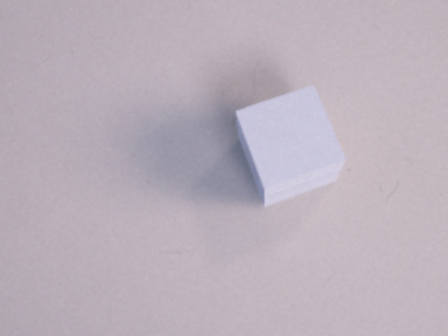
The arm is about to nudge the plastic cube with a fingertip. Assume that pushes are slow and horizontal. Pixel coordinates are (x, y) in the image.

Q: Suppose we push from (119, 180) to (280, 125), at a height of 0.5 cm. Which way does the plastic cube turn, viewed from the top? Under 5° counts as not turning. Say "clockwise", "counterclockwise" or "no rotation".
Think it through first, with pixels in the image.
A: In the image, it goes mostly right.
The center of mass is at (288, 148). Projected to the push's height, it's at (287, 154).
The push's line passes above the center of mass.
Pushing right, above the center of mass, turns it clockwise.
Answer: clockwise
